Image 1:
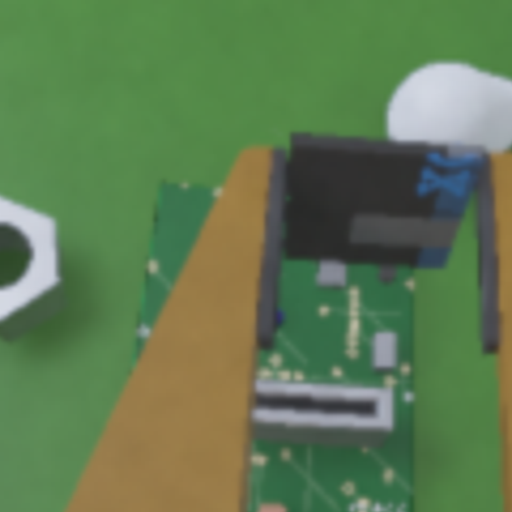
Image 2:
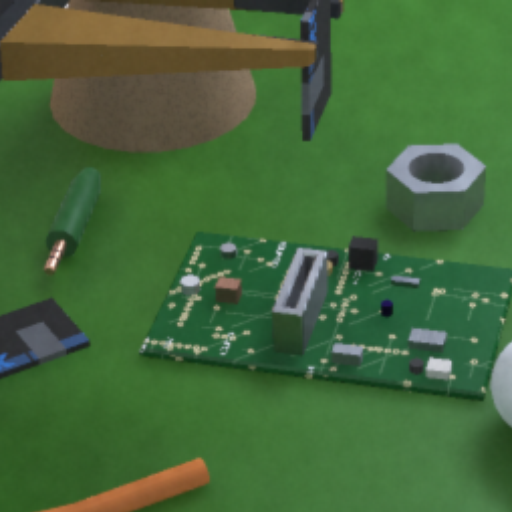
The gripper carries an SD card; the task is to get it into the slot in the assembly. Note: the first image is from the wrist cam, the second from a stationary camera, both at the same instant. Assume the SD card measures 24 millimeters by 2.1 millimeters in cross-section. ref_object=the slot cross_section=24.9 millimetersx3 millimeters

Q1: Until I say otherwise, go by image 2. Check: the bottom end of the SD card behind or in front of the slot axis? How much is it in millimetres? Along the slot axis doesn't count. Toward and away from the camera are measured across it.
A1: 5 mm in front

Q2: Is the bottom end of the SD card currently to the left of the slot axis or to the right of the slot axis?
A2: right

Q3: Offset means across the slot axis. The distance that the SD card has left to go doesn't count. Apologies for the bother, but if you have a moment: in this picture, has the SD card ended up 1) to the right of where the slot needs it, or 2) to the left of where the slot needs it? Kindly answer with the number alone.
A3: 1
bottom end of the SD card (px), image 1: (364, 259)
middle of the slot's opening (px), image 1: (313, 403)
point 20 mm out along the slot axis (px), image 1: (320, 369)
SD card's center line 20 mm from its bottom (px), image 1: (378, 193)
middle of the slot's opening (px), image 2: (299, 279)
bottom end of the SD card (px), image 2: (316, 117)
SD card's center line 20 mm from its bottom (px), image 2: (316, 44)
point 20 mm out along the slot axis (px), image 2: (298, 217)
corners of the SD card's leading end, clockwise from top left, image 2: (323, 94), (331, 94), (310, 142), (302, 141)
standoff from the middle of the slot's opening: 53 mm
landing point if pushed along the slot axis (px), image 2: (318, 290)
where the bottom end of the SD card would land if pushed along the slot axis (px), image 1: (335, 376)
